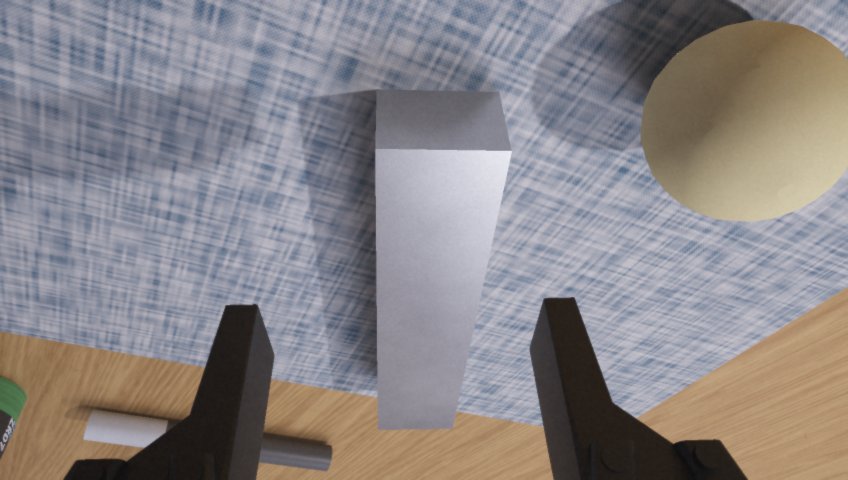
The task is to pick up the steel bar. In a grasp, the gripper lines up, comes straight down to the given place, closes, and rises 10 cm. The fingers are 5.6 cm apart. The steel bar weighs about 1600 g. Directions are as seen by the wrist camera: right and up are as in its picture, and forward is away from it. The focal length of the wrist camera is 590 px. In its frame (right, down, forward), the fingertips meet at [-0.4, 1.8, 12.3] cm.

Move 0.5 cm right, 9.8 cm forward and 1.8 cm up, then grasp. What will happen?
It swings in the fingers, since they grip too far from its center of mass.

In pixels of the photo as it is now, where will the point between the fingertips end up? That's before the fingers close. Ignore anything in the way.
[425, 240]
